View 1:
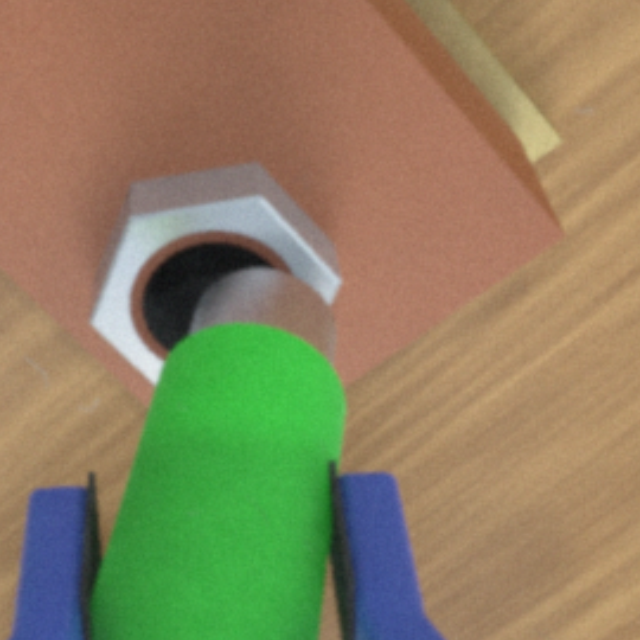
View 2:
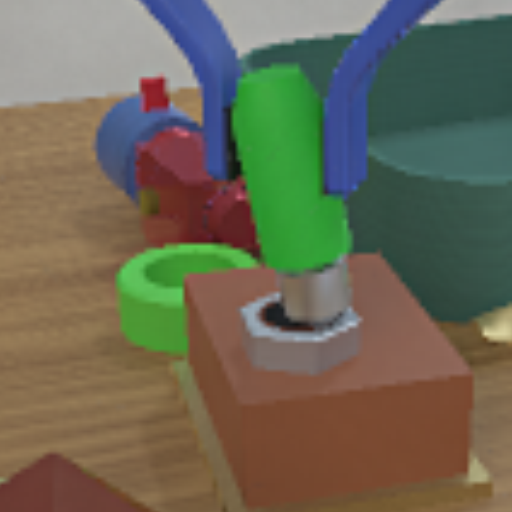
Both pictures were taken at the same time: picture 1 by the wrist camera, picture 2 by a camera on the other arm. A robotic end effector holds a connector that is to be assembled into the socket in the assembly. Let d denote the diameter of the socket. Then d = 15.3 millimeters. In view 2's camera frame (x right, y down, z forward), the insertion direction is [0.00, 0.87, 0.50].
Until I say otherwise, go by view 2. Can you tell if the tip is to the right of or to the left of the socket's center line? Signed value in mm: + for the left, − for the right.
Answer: -5
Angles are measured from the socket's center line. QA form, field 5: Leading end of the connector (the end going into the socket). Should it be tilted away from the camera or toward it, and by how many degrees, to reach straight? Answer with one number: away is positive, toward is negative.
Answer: 2°
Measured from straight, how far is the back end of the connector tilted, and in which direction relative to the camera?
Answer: 2°, away from the camera
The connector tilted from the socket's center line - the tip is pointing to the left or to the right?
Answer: right
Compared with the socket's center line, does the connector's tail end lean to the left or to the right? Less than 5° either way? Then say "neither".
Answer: left
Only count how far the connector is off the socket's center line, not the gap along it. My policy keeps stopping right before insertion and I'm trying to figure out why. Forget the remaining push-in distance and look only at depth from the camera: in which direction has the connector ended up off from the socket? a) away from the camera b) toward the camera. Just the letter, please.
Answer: b
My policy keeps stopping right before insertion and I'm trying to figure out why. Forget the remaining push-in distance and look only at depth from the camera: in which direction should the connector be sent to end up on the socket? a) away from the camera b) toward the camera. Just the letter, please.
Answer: a
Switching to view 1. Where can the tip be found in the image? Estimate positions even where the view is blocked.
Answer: (268, 316)
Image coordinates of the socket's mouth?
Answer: (214, 304)
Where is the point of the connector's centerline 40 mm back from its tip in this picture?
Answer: (208, 603)
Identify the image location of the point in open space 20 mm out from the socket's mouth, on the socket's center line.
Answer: (219, 421)
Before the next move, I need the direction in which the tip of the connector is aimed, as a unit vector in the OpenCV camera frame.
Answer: [0.15, -0.48, 0.86]
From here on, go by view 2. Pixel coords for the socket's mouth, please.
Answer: (299, 313)
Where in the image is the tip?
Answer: (321, 314)
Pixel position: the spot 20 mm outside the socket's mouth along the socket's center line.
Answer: (296, 223)
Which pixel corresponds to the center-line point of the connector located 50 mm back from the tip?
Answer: (269, 77)
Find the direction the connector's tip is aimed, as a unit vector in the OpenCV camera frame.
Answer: [0.19, 0.86, 0.47]
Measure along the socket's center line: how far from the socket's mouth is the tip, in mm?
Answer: 1 mm
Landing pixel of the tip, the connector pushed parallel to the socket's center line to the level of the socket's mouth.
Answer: (321, 319)
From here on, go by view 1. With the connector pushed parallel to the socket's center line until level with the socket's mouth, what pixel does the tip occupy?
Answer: (267, 310)
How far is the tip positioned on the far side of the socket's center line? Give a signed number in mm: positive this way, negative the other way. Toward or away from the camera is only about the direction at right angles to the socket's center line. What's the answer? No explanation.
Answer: +1
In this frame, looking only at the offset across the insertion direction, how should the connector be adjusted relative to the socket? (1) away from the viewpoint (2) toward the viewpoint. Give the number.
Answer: 2
